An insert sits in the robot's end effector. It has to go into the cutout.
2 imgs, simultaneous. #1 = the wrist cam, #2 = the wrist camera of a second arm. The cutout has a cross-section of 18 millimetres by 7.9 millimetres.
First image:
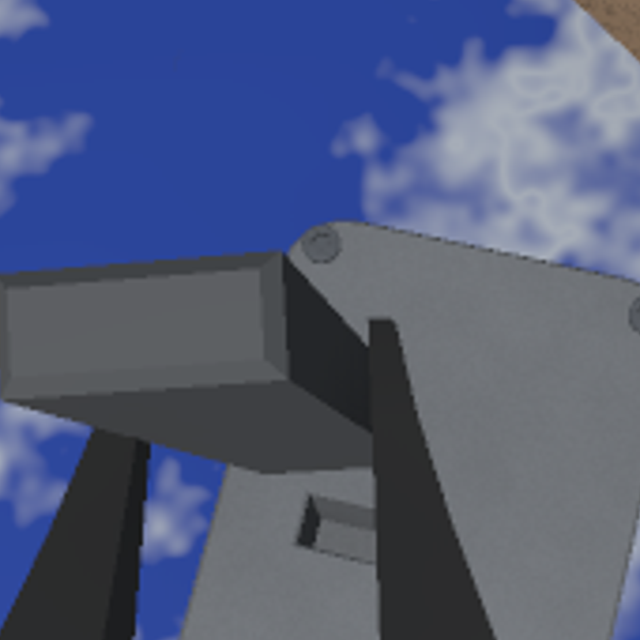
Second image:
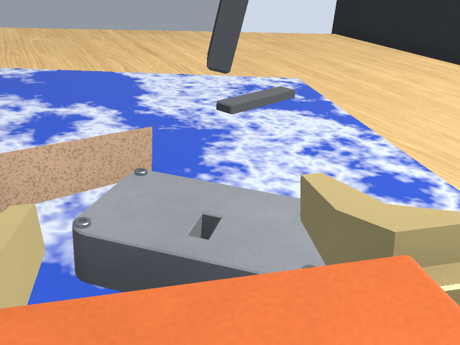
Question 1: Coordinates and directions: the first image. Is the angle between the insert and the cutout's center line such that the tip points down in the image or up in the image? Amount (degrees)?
Up, 10 deg
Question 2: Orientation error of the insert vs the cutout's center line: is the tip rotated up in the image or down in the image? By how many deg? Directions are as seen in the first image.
Up, 10 deg
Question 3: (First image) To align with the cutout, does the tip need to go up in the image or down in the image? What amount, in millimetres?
Up, 0.5 mm
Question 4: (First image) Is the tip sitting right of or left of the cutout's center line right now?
Right
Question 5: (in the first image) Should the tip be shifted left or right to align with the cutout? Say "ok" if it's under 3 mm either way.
ok
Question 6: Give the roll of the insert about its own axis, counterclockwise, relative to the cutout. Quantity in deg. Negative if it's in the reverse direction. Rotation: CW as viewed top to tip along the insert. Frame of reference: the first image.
17
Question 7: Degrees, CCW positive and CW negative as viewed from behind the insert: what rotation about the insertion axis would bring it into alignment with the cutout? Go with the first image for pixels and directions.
-17°
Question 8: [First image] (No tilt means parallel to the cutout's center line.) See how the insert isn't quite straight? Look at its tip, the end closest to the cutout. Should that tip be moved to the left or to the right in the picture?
Left
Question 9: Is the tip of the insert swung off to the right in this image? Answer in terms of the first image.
Yes.
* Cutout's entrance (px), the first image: (360, 531)
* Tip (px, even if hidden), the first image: (340, 437)
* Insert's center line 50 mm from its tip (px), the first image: (270, 398)
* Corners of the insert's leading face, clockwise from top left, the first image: (273, 418), (405, 409), (408, 455), (276, 464)
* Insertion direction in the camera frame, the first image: [0.10, 0.21, 0.97]
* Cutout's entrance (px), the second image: (205, 225)
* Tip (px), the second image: (217, 65)
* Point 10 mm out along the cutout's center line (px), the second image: (206, 202)
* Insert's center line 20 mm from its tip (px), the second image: (232, 5)
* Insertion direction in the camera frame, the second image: [-0.08, 0.91, 0.40]
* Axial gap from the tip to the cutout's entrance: 61.2 mm
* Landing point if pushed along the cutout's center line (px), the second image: (206, 223)
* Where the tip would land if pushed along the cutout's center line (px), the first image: (371, 534)
